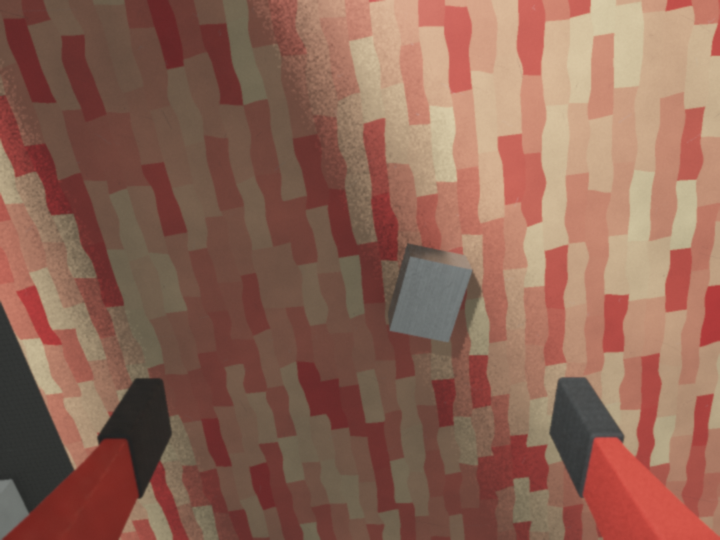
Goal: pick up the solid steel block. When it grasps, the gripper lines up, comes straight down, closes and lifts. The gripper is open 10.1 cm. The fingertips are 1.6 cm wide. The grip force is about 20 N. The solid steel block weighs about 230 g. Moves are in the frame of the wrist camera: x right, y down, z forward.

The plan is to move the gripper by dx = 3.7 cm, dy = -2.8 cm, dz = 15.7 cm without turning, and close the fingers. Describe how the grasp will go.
It's held firmly, and lifts cleanly.

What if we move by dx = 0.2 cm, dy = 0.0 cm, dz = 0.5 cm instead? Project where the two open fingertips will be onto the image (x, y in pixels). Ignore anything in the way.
(181, 401) and (553, 400)

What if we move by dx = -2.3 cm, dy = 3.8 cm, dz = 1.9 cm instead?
(114, 517) and (453, 516)

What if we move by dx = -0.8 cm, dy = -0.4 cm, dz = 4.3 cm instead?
(188, 365) and (485, 364)

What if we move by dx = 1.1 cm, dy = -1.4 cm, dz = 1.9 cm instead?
(226, 344) and (565, 343)

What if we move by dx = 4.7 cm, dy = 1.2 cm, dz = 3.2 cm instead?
(349, 420) and (664, 420)

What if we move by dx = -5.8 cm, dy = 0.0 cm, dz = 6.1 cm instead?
(70, 366) and (340, 366)
